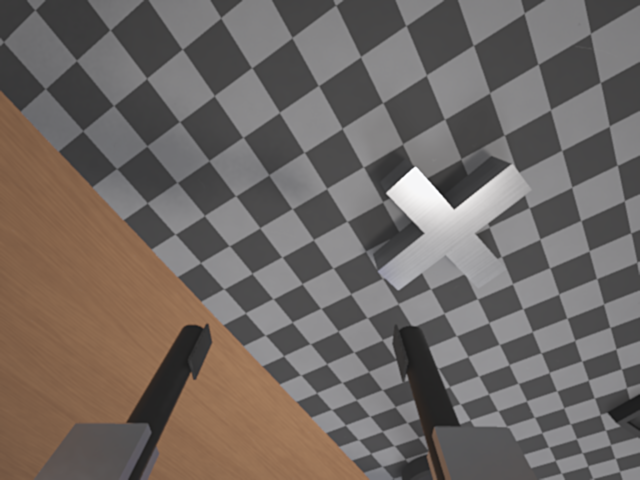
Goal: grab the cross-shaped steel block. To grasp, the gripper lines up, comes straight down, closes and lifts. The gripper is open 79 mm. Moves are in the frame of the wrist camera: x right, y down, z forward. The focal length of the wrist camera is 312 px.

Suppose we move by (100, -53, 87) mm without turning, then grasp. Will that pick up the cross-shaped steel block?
Yes

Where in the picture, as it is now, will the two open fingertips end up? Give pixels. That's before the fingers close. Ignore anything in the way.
(394, 222) and (505, 222)

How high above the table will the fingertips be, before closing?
23 mm

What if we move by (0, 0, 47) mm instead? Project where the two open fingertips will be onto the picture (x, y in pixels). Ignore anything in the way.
(239, 308) and (374, 309)

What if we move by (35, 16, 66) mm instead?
(301, 327) and (423, 328)
